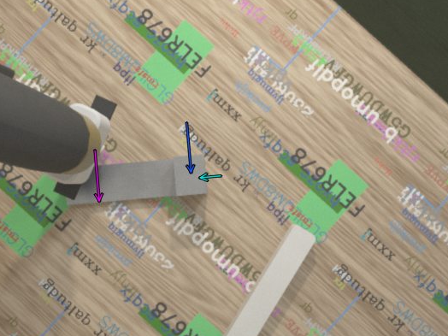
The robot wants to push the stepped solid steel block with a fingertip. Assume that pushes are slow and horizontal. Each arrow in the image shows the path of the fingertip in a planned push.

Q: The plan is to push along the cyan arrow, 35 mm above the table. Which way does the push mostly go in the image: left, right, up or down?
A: left

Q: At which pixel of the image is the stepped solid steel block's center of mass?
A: [158, 178]

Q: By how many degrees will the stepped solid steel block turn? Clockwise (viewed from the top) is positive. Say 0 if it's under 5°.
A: 0
